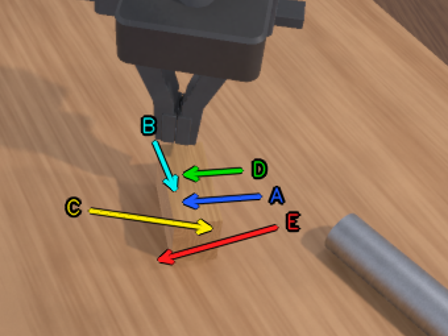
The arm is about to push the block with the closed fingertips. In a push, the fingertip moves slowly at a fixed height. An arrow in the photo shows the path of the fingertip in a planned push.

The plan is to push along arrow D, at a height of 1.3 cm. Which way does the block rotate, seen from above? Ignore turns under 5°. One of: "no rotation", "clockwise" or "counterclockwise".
counterclockwise
